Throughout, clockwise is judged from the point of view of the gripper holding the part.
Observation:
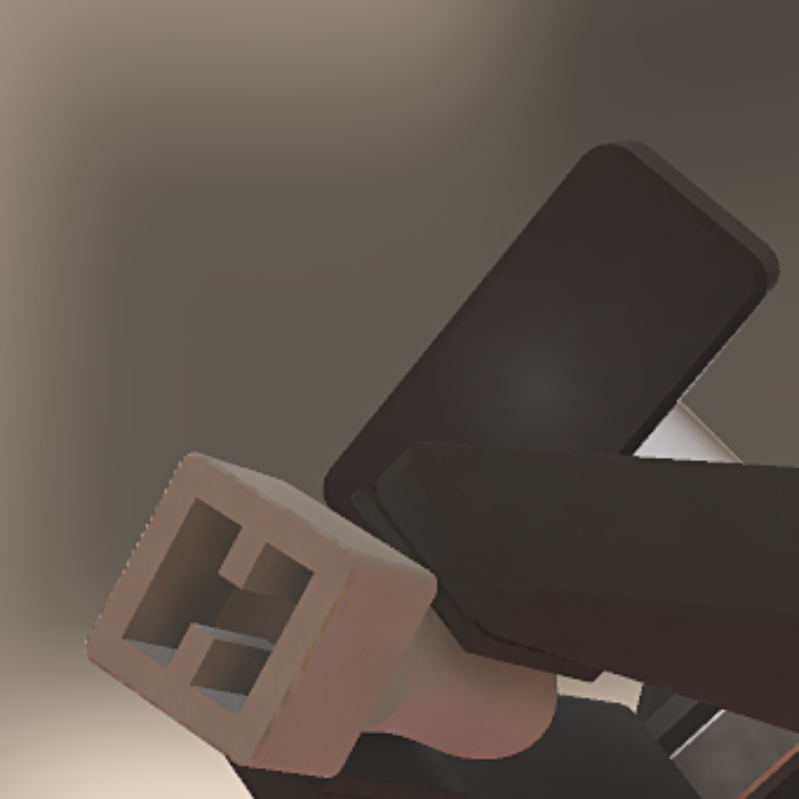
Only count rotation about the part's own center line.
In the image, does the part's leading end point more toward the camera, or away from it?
toward

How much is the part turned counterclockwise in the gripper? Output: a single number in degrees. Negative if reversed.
-19
